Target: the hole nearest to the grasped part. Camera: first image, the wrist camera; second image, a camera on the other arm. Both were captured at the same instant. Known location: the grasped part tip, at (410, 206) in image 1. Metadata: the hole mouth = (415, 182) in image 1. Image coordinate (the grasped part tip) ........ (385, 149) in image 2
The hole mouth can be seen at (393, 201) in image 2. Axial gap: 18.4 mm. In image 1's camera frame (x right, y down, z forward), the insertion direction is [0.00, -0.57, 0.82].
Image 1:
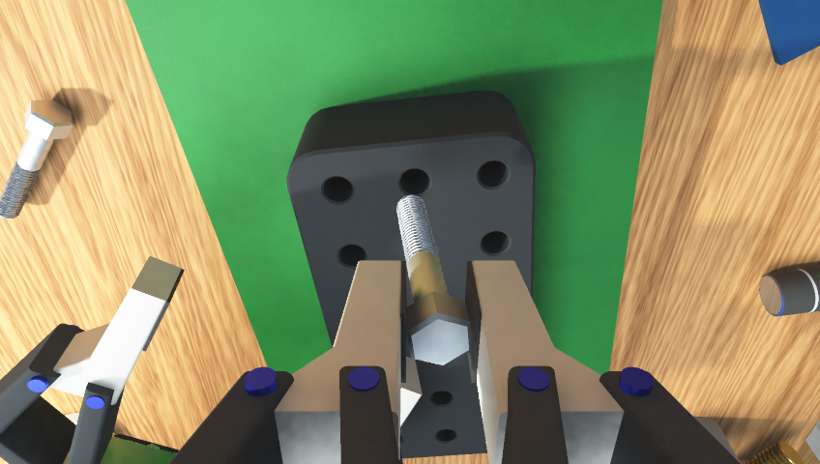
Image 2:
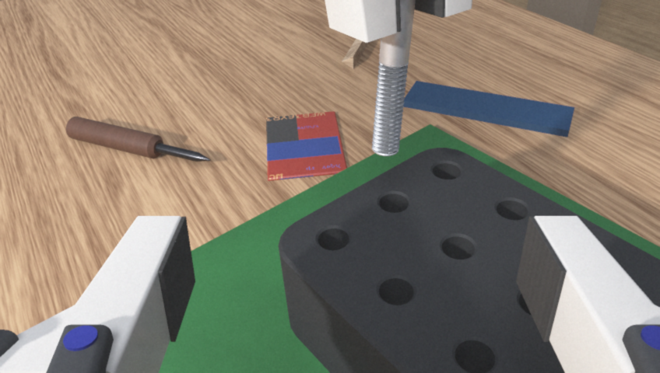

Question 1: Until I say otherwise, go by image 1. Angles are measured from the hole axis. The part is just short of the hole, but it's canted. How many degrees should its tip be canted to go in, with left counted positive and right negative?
-6°

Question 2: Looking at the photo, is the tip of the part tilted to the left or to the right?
To the left.
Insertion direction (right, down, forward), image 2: [0.05, 0.78, 0.63]
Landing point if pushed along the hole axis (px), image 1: (410, 174)
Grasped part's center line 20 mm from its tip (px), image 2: (391, 85)

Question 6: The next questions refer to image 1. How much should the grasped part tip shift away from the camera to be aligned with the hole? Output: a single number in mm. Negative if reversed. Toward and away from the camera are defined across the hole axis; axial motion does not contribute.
+3.0

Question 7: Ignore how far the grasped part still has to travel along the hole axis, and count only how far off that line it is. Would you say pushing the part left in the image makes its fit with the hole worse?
Yes

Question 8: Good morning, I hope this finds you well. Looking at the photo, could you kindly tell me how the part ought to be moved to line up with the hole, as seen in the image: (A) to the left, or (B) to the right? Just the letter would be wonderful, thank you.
B
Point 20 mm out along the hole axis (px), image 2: (395, 148)
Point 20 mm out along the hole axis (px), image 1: (415, 218)
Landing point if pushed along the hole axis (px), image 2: (384, 198)

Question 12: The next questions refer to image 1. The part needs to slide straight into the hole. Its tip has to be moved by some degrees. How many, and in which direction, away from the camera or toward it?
2 degrees, toward the camera.

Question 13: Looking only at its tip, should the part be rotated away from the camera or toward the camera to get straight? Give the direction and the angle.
Toward the camera, 2°

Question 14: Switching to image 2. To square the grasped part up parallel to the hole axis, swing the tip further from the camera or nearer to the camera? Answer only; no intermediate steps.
Further

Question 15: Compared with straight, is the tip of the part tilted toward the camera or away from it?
The tip is tilted 5° toward the camera.
